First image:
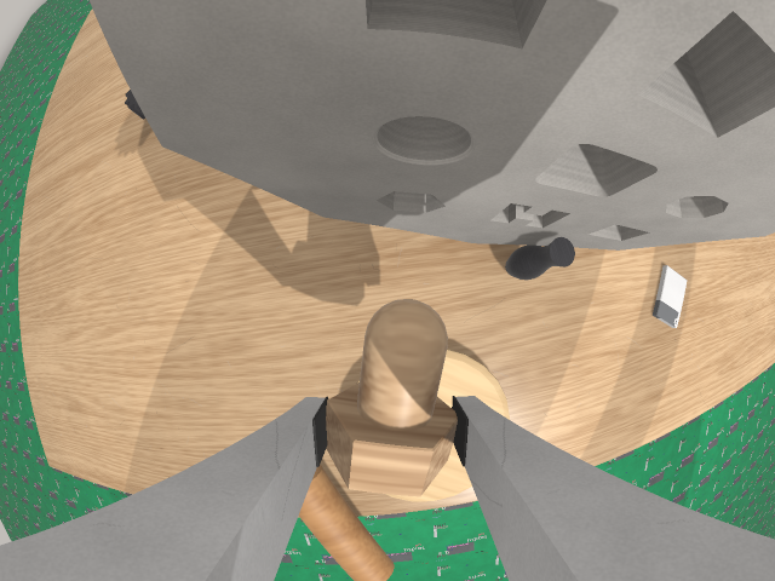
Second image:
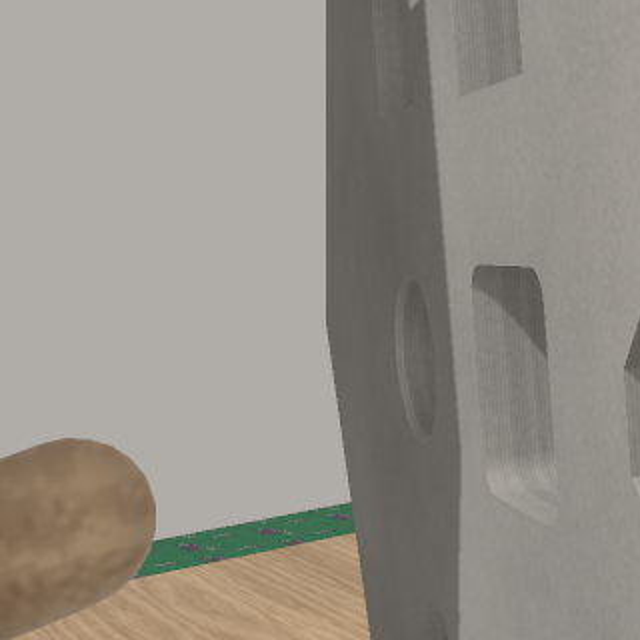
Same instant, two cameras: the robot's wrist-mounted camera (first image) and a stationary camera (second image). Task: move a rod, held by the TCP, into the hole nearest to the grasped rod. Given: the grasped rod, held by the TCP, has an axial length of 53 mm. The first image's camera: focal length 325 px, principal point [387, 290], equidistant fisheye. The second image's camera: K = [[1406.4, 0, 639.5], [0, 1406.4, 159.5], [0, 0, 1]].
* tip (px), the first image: [412, 301]
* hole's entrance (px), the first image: [423, 143]
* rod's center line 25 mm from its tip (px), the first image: [399, 383]
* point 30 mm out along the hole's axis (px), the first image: [416, 264]
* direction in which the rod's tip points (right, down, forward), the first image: [0.13, -0.97, -0.22]
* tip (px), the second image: [150, 491]
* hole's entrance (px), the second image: [414, 358]
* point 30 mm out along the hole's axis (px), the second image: [205, 382]
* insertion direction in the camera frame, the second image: [0.92, -0.06, 0.39]
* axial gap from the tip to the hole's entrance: 38.2 mm
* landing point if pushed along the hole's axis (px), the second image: [422, 452]
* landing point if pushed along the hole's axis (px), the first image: [421, 166]

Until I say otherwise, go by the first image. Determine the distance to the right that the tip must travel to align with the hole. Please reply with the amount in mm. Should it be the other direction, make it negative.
0.4

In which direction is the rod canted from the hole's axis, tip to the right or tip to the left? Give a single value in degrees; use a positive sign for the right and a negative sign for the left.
4

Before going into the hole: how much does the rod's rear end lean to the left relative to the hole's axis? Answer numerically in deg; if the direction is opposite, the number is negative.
4

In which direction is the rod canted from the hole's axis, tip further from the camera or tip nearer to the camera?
nearer

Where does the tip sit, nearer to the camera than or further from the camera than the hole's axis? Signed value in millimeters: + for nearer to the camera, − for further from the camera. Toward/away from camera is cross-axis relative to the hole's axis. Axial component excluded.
-13.9

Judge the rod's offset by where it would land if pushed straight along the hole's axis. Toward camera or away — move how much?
13.9 mm toward the camera.

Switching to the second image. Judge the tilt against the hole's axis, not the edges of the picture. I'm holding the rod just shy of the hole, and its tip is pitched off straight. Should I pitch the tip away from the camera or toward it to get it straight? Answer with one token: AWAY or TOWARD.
AWAY

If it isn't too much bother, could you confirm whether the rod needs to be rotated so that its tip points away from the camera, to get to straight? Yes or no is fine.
Yes

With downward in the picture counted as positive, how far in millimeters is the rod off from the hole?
+13.9 mm

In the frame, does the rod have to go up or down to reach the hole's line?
It has to go up in the frame.
